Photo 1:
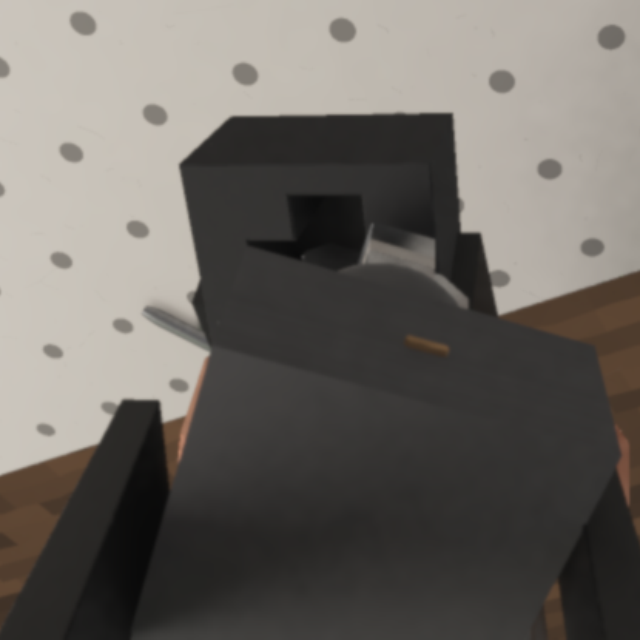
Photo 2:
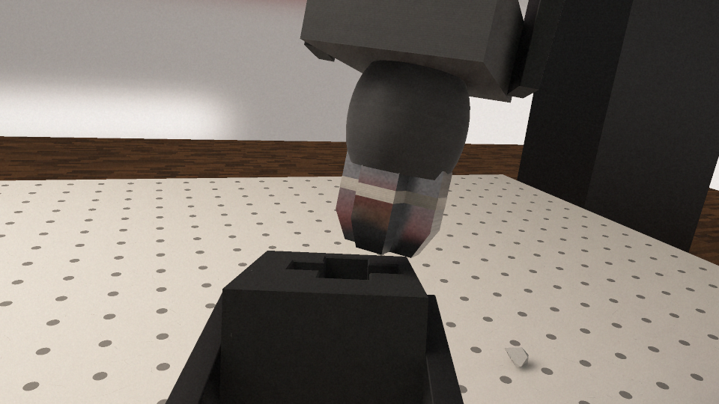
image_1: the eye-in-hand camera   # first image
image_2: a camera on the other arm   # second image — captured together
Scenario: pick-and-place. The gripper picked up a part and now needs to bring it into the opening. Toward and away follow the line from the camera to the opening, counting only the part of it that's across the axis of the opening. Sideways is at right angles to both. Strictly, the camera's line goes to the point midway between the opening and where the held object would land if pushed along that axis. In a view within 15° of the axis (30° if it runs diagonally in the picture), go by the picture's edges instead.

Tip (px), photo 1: (380, 277)
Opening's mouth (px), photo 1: (334, 274)
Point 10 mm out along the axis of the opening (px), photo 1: (321, 298)
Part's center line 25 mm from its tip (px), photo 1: (373, 351)
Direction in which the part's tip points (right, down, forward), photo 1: [-0.02, -0.46, 0.89]
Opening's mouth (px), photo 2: (345, 266)
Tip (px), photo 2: (381, 246)
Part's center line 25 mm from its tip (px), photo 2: (398, 167)
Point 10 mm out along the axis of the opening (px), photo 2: (347, 234)
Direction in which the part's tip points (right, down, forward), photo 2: [-0.20, 0.97, 0.12]
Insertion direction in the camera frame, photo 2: [-0.05, 1.00, 0.07]
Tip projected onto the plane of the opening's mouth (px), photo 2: (380, 266)
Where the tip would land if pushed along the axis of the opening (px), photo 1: (387, 262)
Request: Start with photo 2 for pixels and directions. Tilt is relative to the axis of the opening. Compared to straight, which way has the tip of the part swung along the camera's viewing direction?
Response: Away from the camera
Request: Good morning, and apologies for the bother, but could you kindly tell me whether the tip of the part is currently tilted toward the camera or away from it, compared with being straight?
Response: Away
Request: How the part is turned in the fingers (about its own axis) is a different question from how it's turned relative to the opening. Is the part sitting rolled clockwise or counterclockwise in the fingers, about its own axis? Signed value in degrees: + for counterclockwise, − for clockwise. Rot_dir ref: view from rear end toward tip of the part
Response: -17
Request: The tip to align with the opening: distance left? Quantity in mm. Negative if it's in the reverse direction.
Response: +11
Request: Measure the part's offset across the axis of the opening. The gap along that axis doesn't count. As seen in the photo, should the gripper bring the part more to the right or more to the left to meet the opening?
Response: It should bring it more to the left.
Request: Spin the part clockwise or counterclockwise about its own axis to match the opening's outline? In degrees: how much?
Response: 23° counterclockwise
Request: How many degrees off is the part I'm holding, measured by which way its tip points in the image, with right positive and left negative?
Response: -9°
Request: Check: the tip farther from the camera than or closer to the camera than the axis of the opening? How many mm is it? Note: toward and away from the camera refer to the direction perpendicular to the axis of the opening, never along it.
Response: 3 mm farther
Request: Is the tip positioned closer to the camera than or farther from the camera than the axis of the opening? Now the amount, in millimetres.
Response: 3 mm farther
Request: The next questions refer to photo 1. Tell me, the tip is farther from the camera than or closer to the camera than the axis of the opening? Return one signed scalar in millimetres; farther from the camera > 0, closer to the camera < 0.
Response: -7
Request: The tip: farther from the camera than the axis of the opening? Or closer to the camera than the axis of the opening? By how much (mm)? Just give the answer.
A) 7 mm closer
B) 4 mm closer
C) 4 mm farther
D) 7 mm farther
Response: A
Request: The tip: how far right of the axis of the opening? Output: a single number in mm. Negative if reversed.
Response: +8
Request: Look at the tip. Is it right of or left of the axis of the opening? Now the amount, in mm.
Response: 8 mm right
